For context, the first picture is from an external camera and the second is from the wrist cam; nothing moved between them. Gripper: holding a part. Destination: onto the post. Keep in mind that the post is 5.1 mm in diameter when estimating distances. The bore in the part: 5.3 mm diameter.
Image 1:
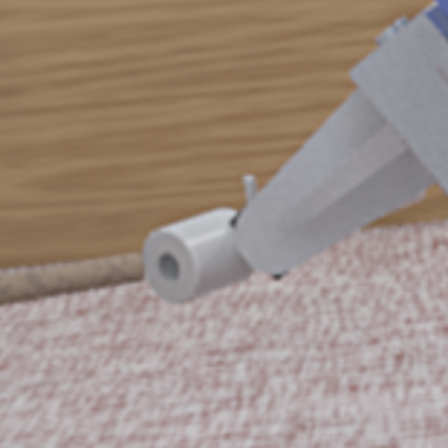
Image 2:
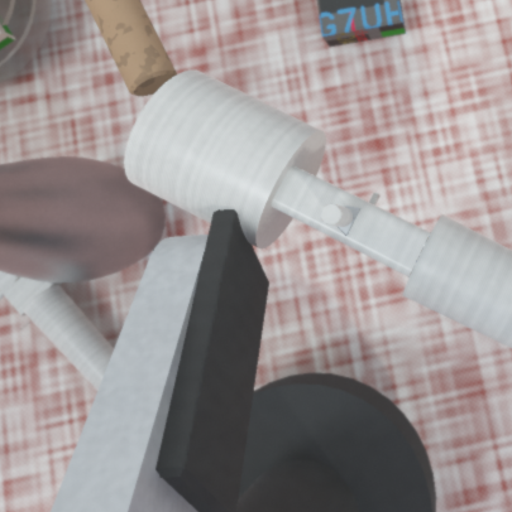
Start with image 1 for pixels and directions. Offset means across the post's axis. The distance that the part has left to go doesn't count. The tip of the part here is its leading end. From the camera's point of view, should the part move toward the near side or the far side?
Toward the far side.
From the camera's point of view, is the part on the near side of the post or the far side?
The near side.
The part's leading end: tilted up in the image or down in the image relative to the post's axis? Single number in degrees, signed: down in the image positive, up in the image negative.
7
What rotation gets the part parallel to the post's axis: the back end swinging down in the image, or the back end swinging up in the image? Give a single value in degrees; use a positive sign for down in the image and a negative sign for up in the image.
7
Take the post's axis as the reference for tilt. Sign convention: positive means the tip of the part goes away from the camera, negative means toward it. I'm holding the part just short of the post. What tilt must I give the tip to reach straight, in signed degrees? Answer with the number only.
34
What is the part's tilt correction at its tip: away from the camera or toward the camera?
The tip needs 34° away from the camera.
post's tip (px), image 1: [142, 266]
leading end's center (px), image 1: [168, 267]
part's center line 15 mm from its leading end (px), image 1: [229, 246]
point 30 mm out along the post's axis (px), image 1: [312, 238]
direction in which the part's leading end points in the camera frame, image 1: [-0.62, 0.16, -0.77]
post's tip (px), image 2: [154, 85]
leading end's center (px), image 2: [166, 126]
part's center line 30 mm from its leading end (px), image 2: [422, 254]
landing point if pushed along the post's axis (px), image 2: [149, 91]
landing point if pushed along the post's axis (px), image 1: [143, 271]
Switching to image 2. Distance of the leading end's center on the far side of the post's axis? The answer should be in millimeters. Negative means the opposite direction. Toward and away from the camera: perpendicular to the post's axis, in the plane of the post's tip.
0.9
